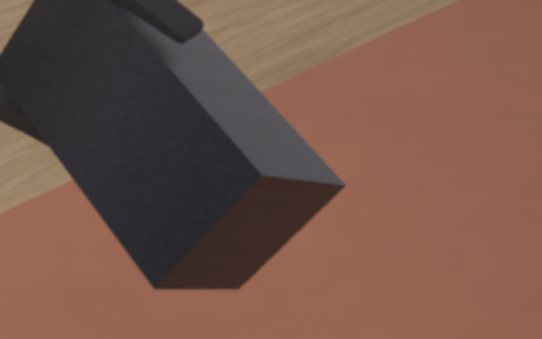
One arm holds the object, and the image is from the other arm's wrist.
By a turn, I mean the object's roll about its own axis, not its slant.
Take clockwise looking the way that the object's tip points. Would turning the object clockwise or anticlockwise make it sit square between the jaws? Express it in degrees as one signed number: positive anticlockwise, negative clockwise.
-16.1
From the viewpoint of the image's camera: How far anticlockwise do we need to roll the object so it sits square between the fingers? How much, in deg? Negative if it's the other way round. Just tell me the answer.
16.1
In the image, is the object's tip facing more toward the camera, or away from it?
Toward
